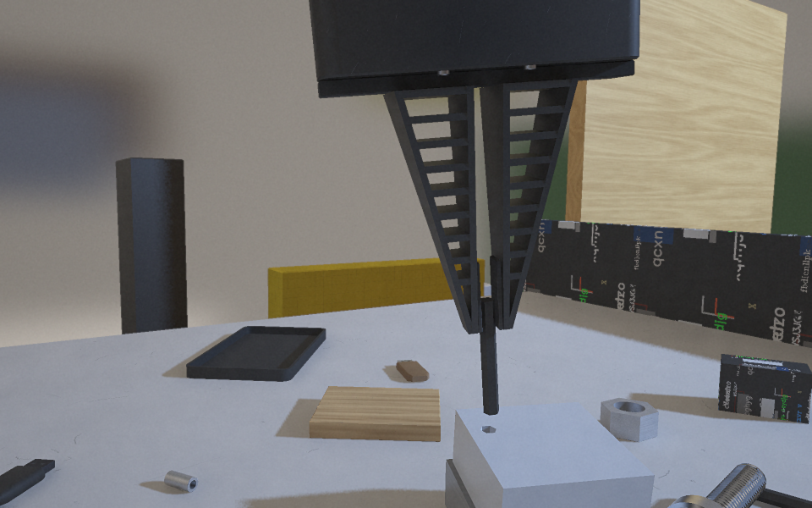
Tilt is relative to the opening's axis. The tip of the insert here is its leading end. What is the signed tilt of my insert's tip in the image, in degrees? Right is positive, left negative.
6°

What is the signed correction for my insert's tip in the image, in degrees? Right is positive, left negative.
-6°

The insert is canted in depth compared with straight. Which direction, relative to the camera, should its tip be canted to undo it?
Toward the camera

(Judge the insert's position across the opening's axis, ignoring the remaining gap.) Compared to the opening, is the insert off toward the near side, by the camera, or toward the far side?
Toward the near side, 1.6 mm.

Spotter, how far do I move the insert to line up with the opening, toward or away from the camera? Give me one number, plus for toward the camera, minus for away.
-1.6 mm

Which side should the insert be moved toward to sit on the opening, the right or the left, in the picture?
left

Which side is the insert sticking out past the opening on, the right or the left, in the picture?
right

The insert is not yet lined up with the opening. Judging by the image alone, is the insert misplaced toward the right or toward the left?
Toward the right
